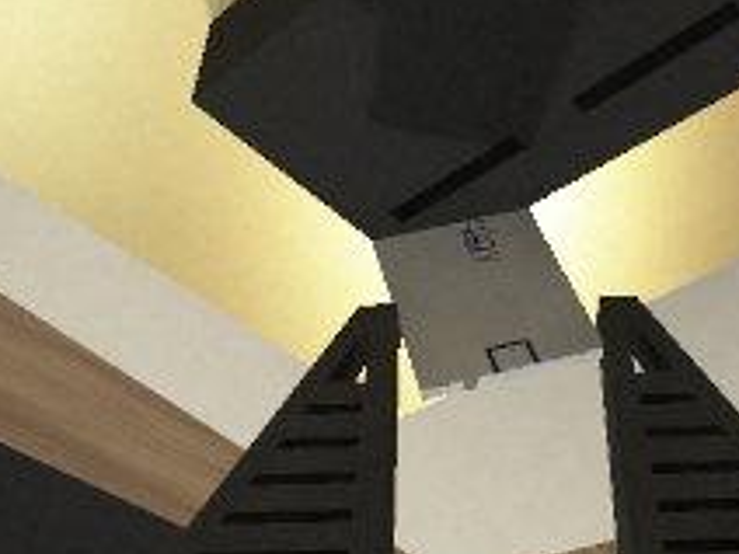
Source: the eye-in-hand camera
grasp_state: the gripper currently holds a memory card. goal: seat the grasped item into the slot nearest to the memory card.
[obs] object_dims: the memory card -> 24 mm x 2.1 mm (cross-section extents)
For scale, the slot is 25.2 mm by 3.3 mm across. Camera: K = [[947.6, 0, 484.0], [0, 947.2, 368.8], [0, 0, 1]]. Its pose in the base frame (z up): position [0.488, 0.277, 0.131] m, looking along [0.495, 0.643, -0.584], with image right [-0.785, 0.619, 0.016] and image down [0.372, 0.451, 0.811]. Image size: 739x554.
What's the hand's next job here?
Tilt the memory card's tail end 15 deg to the left and 11 deg away from the viewer, pivoting on its leading end. Roll it 36 deg anticlockwise, as seen from its tail end. Then push it straight in.
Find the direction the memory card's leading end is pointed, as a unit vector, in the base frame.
[0.31, -0.02, -0.95]
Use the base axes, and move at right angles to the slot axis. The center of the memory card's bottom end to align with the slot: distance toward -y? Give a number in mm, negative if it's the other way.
0
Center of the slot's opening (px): [454, 181]
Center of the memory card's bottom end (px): [451, 229]
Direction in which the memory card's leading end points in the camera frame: [-0.27, -0.67, 0.69]
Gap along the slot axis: 10 mm
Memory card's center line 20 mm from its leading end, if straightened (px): [451, 336]
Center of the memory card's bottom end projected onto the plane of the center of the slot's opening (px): [452, 183]
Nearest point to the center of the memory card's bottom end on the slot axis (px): [454, 227]
